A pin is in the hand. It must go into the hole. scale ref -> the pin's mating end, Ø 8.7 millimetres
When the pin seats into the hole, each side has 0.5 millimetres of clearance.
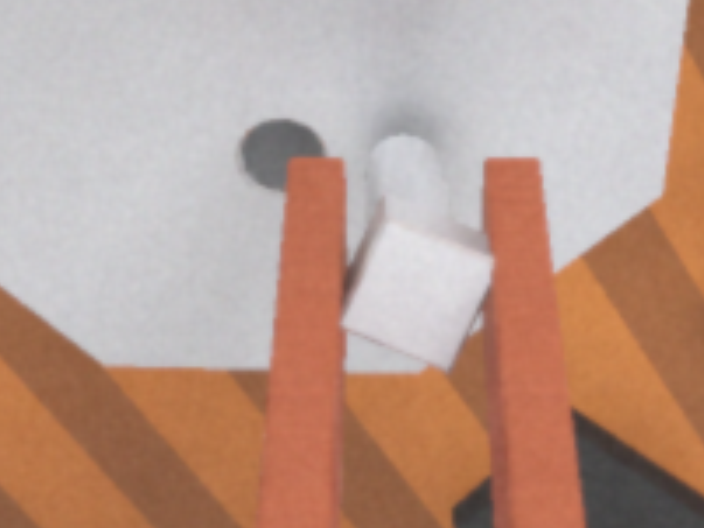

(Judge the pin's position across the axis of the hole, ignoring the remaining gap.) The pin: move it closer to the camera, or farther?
Farther
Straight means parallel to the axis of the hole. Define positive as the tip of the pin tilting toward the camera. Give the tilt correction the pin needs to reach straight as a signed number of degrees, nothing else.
17
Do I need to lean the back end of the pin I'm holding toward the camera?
No.
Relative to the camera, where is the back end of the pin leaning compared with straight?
Toward the camera
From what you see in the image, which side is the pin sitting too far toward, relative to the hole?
The right
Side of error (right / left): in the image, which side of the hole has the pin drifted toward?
Right
